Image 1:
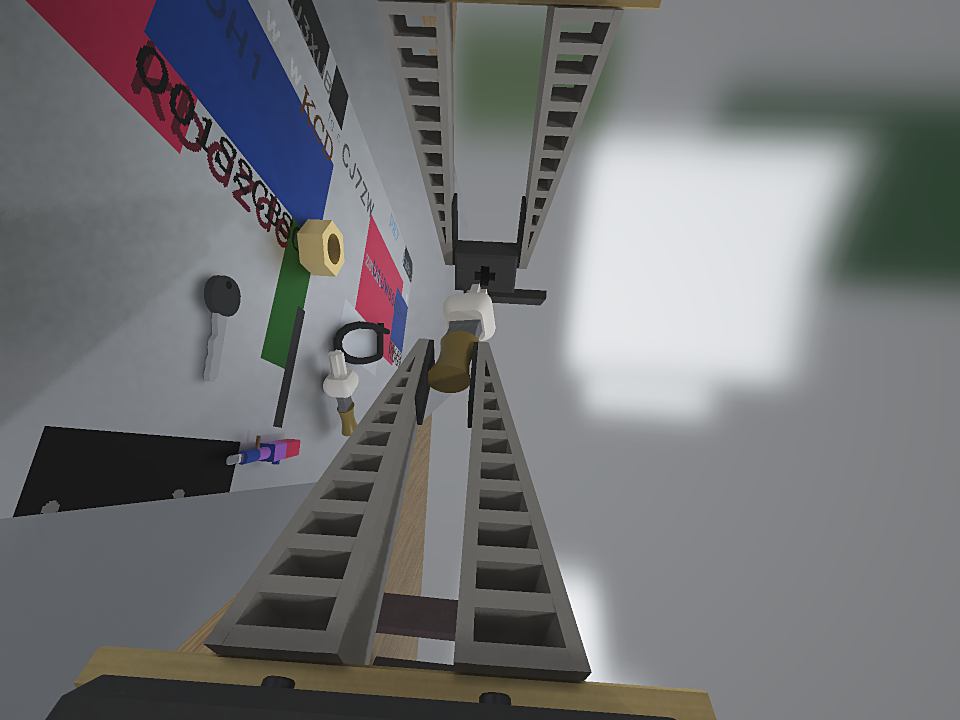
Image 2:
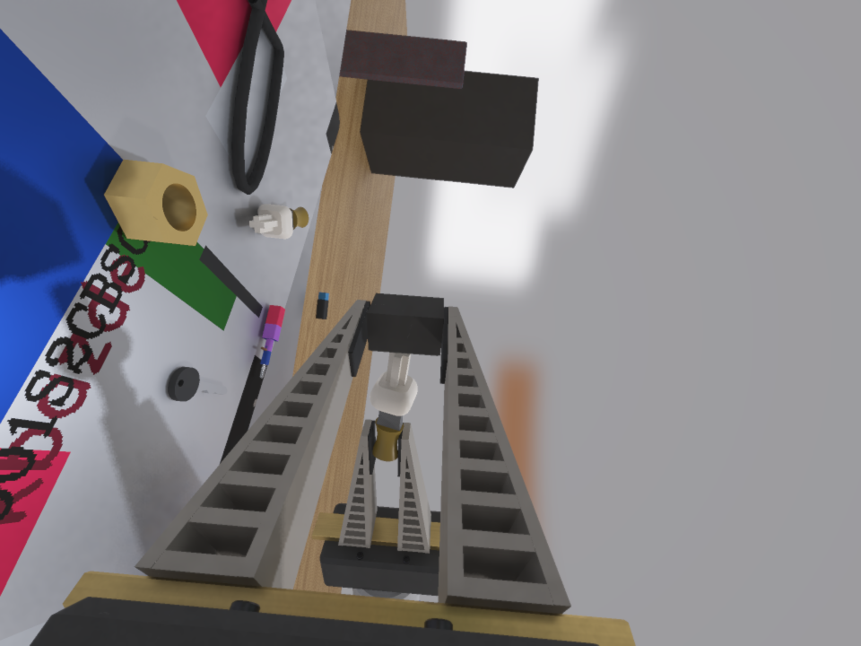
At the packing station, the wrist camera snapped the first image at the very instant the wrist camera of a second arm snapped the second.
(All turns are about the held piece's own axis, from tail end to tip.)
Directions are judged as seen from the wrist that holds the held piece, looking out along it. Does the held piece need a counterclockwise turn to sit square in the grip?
No
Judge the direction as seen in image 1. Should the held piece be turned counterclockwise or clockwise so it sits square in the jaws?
Clockwise
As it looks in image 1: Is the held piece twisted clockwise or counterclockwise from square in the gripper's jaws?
Counterclockwise
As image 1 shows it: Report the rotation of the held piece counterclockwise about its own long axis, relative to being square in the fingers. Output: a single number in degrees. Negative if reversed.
11
